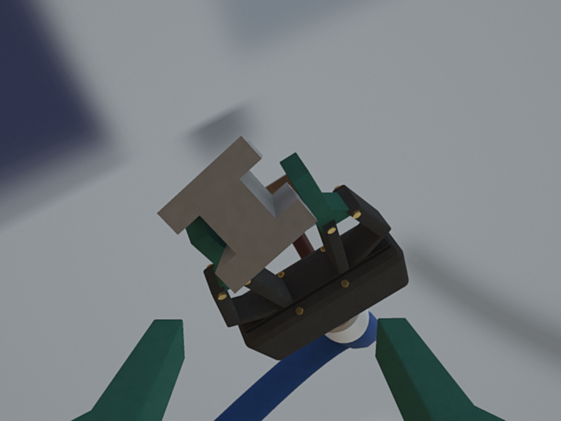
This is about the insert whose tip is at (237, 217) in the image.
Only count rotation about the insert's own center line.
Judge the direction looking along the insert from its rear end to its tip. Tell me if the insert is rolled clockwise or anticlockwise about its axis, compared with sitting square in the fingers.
Clockwise
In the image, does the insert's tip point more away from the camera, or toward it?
Toward
